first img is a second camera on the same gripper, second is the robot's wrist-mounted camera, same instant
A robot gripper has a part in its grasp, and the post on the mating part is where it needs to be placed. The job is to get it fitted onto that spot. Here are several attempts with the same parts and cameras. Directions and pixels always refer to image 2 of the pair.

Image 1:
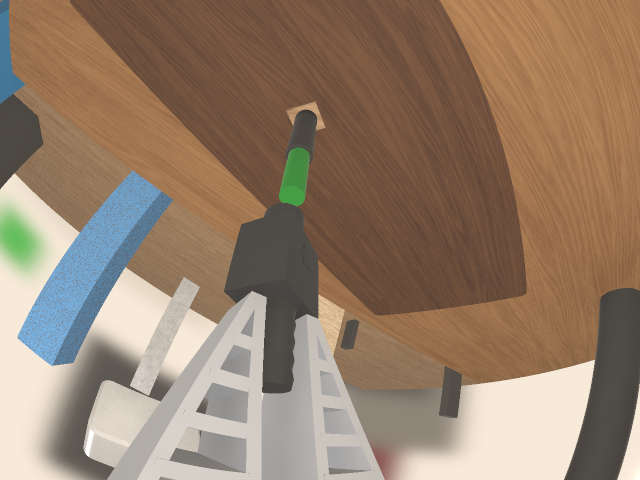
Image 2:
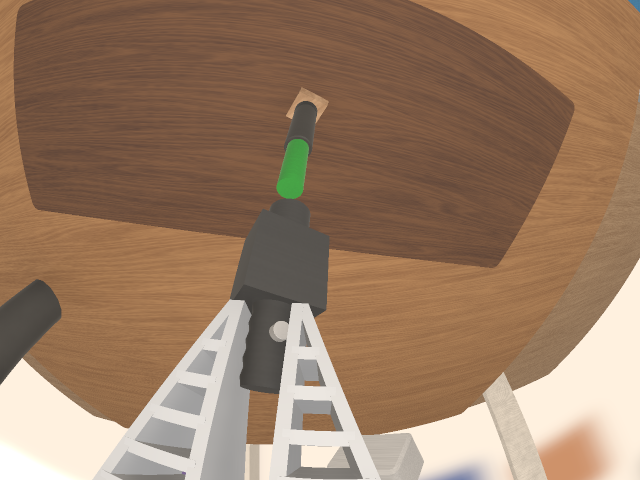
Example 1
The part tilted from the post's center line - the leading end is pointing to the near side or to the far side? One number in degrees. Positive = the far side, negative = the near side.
-3

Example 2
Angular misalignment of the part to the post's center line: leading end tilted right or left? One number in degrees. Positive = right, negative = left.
0

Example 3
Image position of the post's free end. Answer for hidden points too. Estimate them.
(289, 188)

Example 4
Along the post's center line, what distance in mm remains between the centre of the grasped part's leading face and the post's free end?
14.7 mm

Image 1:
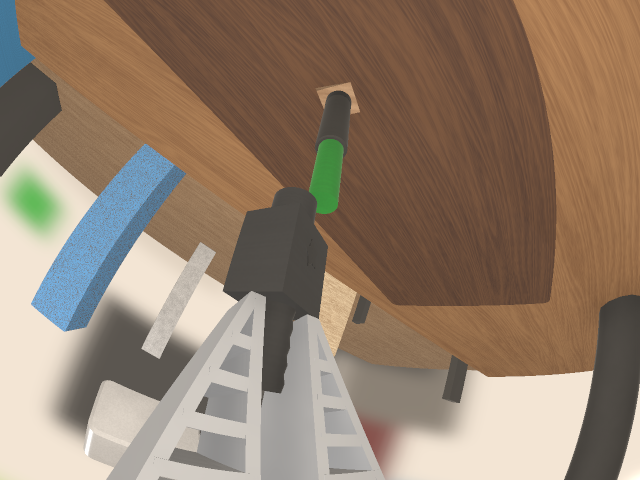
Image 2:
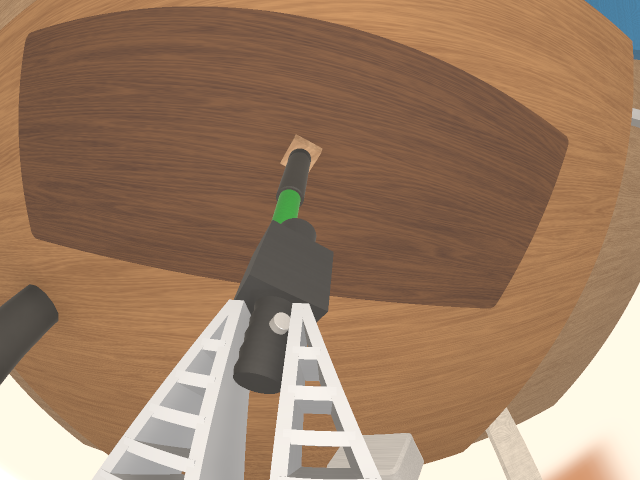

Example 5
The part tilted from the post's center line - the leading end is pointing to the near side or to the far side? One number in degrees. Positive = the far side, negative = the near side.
3

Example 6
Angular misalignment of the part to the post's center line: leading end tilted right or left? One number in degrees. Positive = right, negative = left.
4

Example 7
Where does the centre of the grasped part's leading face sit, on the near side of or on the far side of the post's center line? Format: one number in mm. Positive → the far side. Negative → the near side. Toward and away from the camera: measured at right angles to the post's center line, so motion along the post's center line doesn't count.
-6.8

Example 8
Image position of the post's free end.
(279, 242)

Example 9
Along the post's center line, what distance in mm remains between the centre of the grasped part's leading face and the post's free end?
1.0 mm

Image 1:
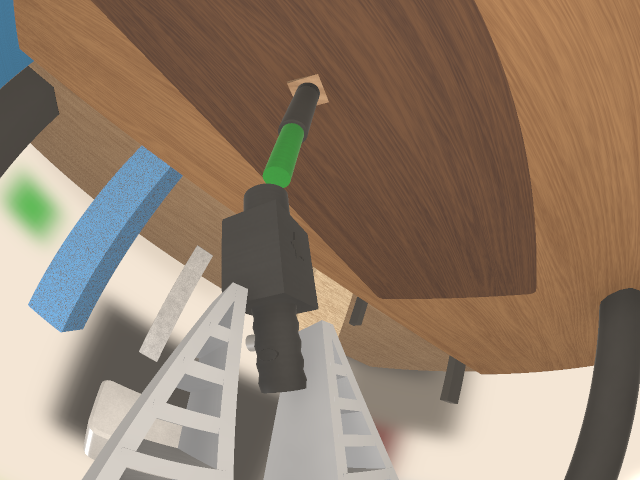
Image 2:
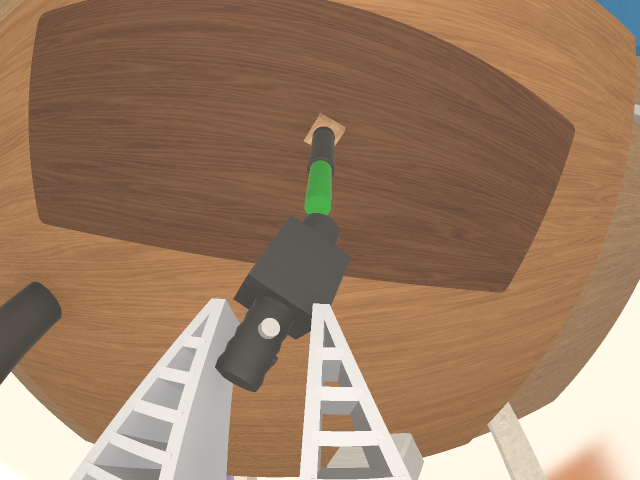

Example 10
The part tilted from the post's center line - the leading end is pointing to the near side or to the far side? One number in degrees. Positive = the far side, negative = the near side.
-2

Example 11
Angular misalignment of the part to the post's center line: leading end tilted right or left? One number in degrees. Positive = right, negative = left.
18

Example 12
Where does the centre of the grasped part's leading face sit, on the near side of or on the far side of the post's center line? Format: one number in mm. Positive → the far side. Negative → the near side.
1.1

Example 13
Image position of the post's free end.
(317, 207)

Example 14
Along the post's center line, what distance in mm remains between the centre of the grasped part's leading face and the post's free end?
13.0 mm

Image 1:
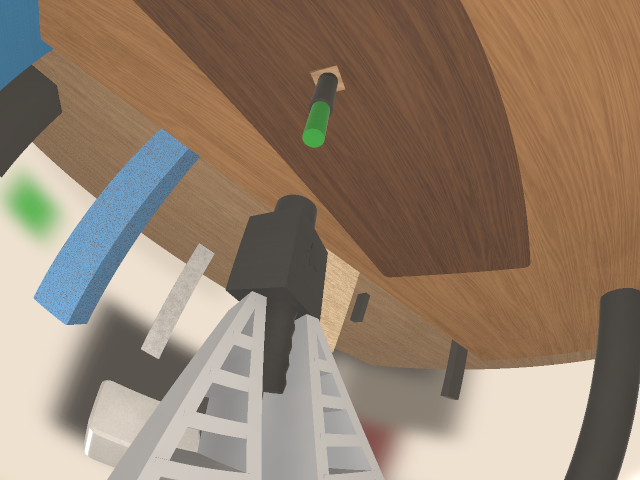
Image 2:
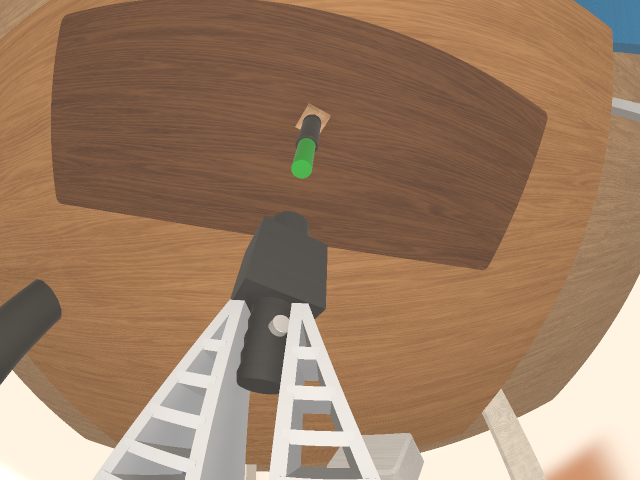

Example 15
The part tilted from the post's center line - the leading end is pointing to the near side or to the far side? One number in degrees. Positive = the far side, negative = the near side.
0

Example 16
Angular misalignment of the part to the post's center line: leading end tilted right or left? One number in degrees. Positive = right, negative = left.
0

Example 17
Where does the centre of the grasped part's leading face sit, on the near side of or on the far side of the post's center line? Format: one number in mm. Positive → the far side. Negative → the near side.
0.0

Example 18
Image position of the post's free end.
(301, 169)

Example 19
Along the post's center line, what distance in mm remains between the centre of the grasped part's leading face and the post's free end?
49.2 mm
